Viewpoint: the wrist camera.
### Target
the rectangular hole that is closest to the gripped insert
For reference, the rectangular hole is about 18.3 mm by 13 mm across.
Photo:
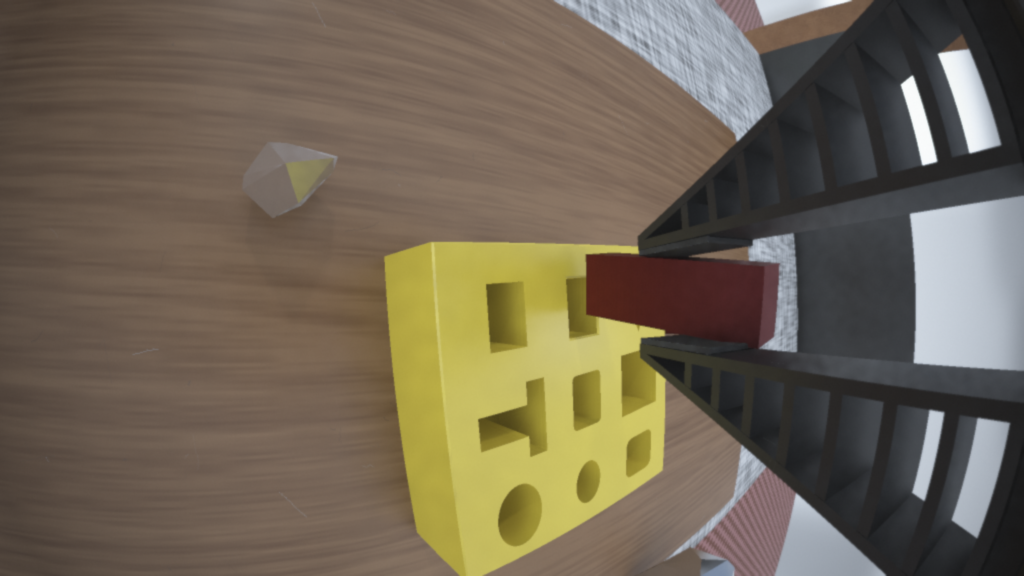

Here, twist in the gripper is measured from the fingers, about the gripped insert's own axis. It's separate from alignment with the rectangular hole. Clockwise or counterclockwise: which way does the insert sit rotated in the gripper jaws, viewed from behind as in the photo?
Counterclockwise
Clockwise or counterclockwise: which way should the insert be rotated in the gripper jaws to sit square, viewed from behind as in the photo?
Clockwise
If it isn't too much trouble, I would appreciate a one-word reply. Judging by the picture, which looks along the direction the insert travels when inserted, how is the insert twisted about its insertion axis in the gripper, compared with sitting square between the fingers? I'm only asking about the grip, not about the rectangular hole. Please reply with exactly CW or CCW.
CCW
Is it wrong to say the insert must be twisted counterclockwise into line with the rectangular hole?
Yes
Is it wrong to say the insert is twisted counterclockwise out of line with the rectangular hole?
No
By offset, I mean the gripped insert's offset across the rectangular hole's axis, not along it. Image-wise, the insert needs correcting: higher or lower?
Lower
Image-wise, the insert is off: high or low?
High
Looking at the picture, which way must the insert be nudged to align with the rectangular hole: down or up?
Down
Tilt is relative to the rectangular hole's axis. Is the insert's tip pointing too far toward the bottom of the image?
No
